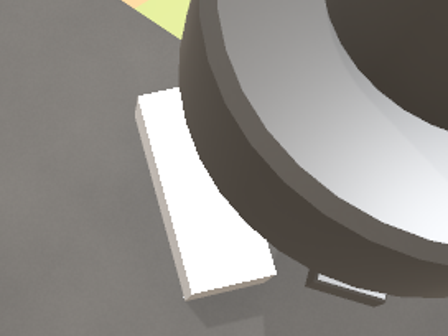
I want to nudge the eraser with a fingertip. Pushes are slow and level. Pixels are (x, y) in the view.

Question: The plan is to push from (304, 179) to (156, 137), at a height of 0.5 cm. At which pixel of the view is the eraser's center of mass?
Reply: (201, 189)

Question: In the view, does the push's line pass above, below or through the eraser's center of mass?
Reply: Above it

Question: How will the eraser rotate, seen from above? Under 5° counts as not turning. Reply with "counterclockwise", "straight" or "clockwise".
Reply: counterclockwise
